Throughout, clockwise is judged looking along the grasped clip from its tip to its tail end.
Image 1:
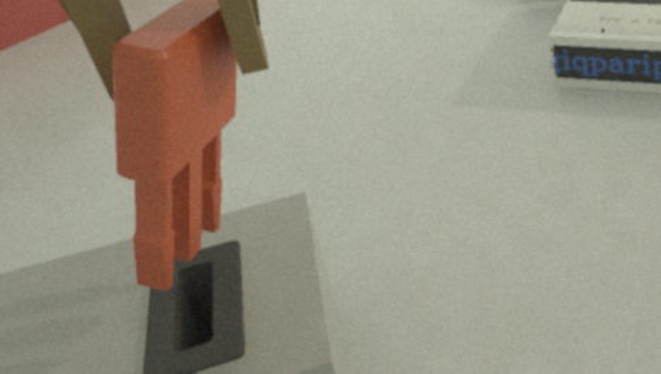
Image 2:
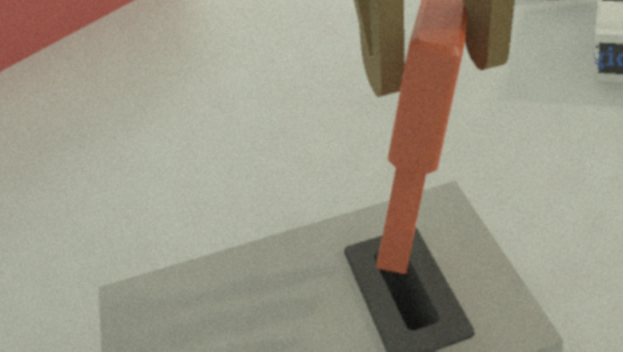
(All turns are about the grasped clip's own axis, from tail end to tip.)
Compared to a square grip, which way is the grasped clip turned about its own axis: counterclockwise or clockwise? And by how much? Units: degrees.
27 degrees counterclockwise
